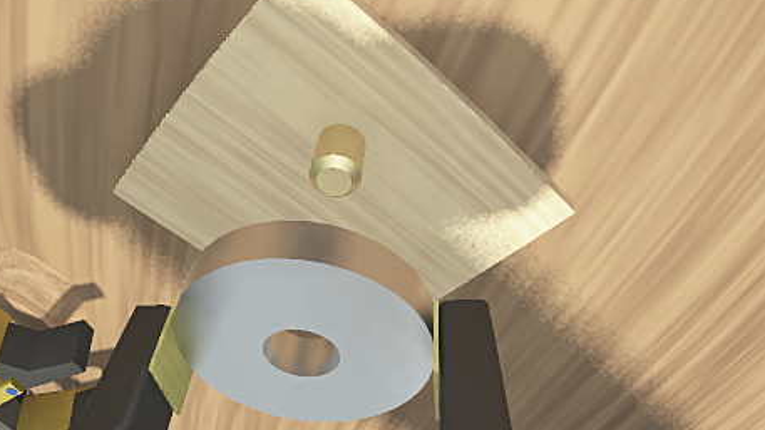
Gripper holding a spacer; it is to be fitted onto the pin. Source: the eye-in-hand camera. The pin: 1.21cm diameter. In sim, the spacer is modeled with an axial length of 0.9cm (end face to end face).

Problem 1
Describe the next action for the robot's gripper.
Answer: It's lined up and straight, so slide it straight on.

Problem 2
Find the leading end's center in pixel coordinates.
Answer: (308, 315)

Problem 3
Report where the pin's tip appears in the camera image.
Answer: (334, 181)

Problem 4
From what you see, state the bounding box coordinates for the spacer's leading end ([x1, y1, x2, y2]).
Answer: [187, 219, 434, 386]

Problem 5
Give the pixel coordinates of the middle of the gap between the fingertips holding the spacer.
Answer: (305, 329)

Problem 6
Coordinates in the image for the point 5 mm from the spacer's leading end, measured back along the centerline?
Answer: (304, 337)

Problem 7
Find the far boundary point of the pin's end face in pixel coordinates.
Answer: (331, 195)

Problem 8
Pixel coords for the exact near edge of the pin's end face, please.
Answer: (336, 167)

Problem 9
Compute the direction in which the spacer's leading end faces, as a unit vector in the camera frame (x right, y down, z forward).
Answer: [0.04, -0.71, 0.70]

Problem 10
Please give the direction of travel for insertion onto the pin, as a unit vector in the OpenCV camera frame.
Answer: [0.04, -0.71, 0.70]

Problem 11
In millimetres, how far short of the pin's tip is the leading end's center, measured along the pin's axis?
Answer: 40.1 mm

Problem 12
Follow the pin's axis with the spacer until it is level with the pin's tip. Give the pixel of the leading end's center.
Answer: (333, 180)
